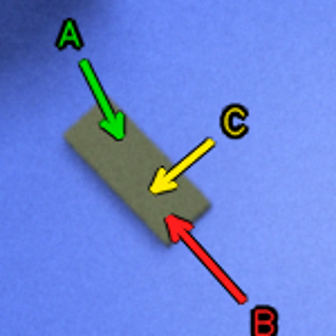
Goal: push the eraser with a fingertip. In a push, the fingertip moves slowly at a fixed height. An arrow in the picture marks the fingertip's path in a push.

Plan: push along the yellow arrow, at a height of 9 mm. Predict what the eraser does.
It slides, and turns clockwise by about 30° (seen from above).
